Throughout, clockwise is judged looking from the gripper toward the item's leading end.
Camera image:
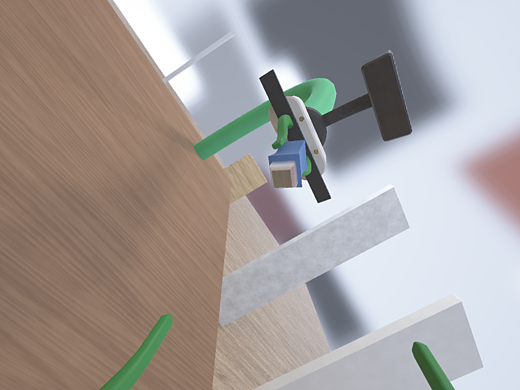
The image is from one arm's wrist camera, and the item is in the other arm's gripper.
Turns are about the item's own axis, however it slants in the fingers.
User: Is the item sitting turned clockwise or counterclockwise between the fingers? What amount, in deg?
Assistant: Counterclockwise, 20°
